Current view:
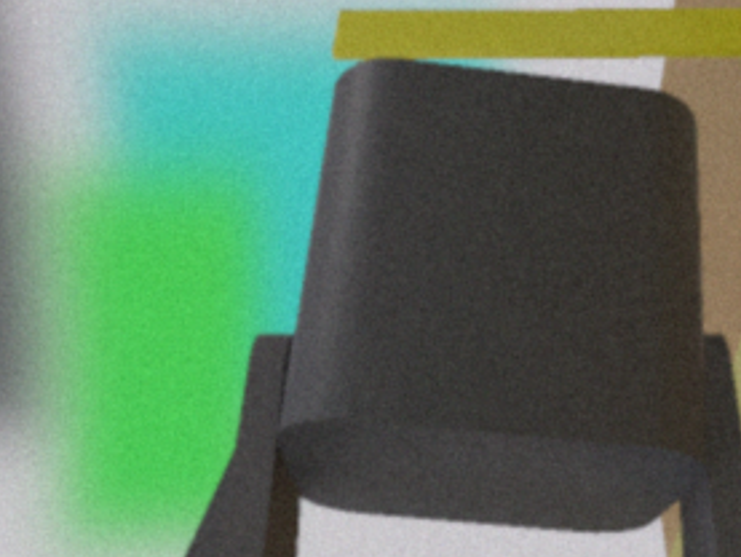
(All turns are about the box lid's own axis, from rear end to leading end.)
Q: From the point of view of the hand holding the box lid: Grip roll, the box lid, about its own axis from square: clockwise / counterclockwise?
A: clockwise
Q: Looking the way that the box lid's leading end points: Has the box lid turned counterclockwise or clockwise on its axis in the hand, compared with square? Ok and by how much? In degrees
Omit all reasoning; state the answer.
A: 6° clockwise
